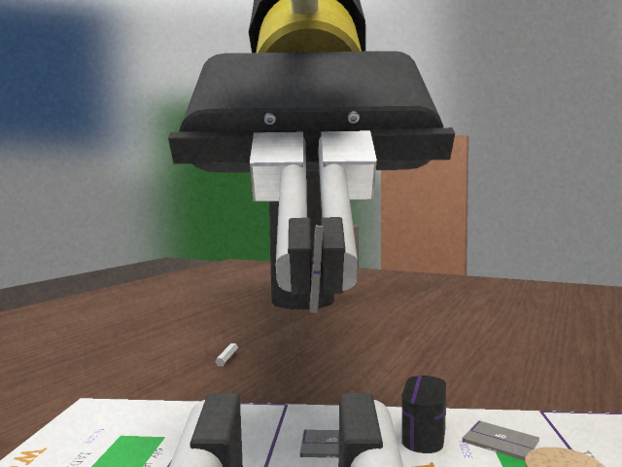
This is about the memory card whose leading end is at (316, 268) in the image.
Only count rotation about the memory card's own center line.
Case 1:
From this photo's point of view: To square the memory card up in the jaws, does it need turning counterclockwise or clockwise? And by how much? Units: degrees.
counterclockwise, 5°
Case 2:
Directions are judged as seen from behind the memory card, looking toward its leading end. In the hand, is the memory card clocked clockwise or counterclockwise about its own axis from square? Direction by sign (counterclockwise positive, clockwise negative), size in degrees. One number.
5
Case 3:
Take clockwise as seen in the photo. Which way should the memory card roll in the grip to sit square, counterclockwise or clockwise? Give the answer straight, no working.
counterclockwise
